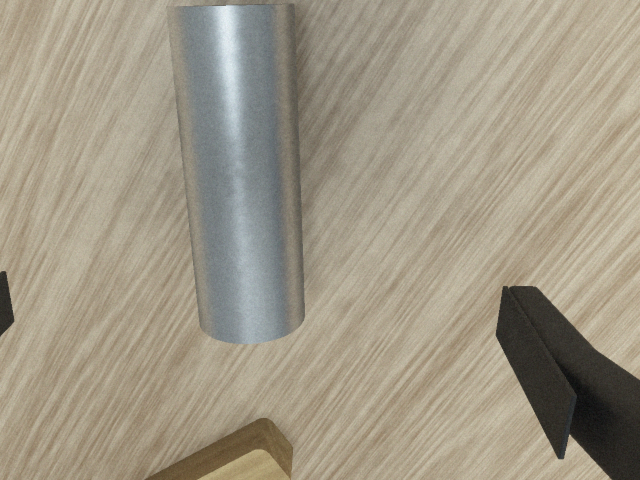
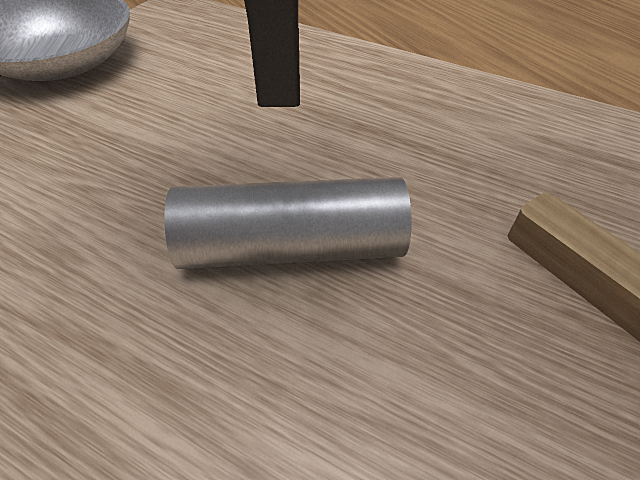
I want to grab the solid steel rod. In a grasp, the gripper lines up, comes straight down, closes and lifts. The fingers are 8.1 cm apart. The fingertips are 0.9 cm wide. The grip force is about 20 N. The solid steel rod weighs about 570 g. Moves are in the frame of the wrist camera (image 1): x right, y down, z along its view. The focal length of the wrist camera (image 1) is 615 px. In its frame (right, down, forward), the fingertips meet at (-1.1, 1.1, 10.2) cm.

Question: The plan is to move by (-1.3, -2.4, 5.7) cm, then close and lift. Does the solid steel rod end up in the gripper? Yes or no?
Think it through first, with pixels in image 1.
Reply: Open fingertips: (72, 184) and (385, 193)
Their height above the table: 3.0 cm
Way in: clear.
The fingers overlap it by 0.2 cm from their tips.
They meet a corner or a slope.
That's too steep for friction to hold.
Answer: No
